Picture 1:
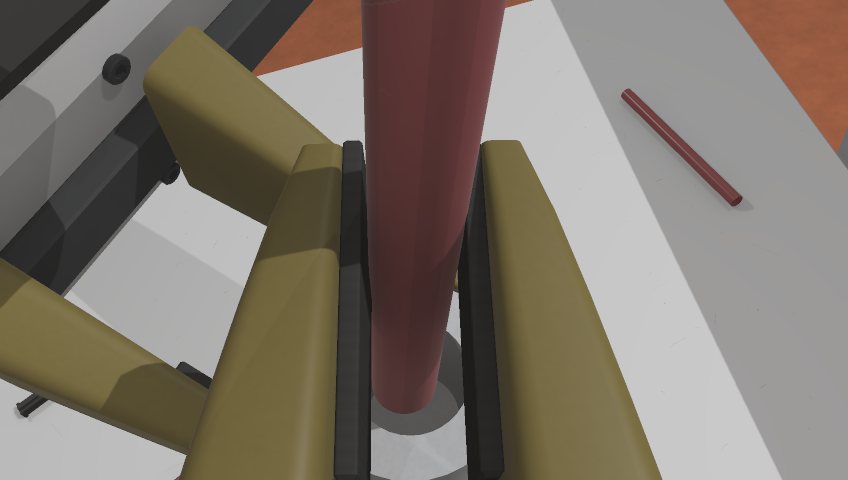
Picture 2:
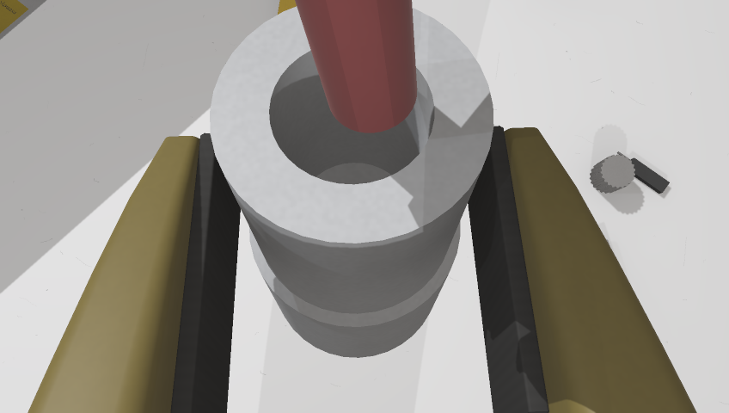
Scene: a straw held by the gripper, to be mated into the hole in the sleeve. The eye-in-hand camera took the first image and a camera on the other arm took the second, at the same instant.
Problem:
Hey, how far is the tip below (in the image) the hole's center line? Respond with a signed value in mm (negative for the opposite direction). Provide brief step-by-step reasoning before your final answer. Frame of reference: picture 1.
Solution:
Tip at (403, 382), hole at (410, 375)
Gap along the axis ≈ 2.8 mm
Pushed straight in, it lands at (404, 387)
Its miss has a component of 12.4 px toward the bottom of the picture
Scale that way ≈ 6.8 px/mm
Offset = 12.4 / 6.8 = 1.8 mm
So: 1.8

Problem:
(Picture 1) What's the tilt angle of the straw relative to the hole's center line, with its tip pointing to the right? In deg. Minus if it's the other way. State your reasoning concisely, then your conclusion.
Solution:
Tip at (403, 382)
50 mm back along its center line: (421, 159)
If it were straight, that would be at (389, 215)
The difference has a component of 30.7 px to the right
At about 12.55 px/mm, that's 30.7 / 12.55 = 2.4 mm
Its back end leans asin(2.4 / 50) = 3° that way, so its tip points to the left
So: -3

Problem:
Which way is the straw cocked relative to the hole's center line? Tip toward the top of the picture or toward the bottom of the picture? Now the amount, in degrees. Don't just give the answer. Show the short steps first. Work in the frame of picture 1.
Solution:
Tip at (403, 382)
50 mm back along its center line: (421, 159)
If it were straight, that would be at (389, 215)
The difference has a component of 58.1 px toward the top of the picture
At about 10.86 px/mm, that's 58.1 / 10.86 = 5.3 mm
Its back end leans asin(5.3 / 50) = 6° that way, so its tip points toward the bottom of the picture
So: Down, 6 deg

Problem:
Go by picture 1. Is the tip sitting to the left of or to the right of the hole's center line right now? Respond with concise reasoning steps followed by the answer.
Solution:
Tip at (403, 382), hole at (410, 375)
Gap along the axis ≈ 2.8 mm
Pushed straight in, it lands at (404, 387)
Its miss has a component of 6.3 px to the left
Scale that way ≈ 6.9 px/mm
Offset = 6.3 / 6.9 = 0.9 mm
So: Left
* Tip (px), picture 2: (371, 92)
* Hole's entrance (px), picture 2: (351, 108)
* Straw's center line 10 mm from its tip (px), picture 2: (360, 29)
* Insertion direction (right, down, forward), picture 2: [0.00, 0.38, 0.93]
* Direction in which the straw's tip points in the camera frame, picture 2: [0.11, 0.36, 0.93]
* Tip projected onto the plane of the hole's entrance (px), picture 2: (371, 107)

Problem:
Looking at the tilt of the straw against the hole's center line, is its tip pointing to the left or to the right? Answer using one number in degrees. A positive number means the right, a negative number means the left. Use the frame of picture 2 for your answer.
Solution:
7

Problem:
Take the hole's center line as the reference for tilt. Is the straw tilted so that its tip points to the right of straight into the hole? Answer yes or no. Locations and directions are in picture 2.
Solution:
yes
